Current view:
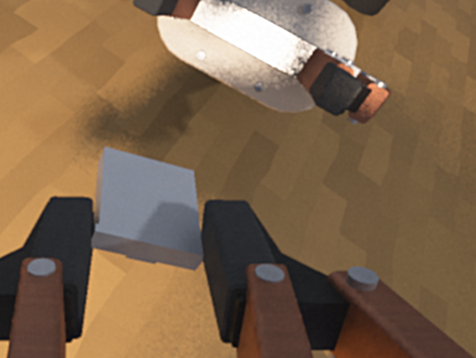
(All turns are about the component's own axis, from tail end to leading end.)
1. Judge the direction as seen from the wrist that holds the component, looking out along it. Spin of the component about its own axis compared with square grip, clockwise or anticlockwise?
clockwise
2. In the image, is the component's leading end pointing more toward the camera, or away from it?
away
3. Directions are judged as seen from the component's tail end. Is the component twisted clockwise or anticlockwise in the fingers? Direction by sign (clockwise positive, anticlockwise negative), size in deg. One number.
18
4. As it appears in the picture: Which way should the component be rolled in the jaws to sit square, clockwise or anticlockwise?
anticlockwise
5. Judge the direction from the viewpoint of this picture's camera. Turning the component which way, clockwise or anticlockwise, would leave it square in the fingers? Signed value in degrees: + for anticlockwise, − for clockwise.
18
